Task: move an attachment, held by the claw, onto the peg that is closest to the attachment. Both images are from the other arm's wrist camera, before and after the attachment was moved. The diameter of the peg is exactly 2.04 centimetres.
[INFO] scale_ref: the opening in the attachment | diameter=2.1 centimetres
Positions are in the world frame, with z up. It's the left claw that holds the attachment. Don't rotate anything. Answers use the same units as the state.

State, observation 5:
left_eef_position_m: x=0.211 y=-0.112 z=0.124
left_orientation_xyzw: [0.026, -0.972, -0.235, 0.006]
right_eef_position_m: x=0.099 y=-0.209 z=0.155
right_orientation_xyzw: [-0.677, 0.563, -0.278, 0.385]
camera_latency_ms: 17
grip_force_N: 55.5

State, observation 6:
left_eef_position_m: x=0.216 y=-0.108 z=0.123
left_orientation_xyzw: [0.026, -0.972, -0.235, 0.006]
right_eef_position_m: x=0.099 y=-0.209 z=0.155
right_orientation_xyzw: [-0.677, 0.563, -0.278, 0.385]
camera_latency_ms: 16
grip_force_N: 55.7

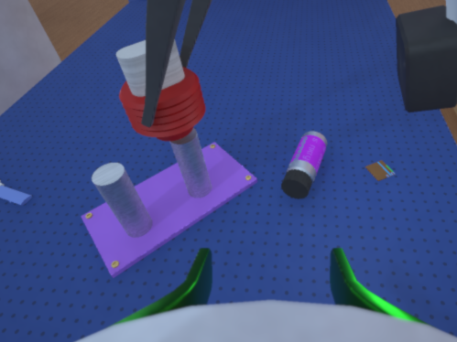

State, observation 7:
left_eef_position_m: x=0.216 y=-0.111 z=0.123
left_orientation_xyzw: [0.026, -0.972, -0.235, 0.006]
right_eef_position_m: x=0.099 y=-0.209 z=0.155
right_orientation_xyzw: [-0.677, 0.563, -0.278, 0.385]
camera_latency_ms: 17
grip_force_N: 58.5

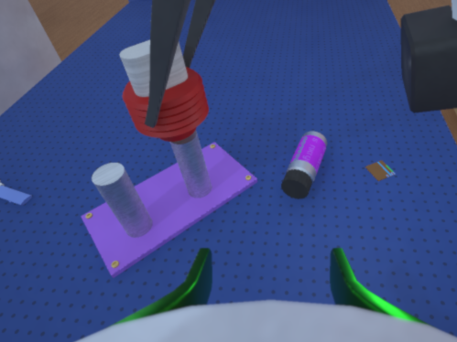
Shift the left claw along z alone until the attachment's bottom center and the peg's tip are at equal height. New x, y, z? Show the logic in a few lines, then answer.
Now at x=0.216 y=-0.111 z=0.123
Move by x=0.000 y=0.000 z=-0.006
x: 0.216 + 0.000 = 0.216
y: -0.111 + 0.000 = -0.111
z: 0.123 - 0.006 = 0.117
Final answer: x=0.216 y=-0.111 z=0.117

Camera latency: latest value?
17 ms
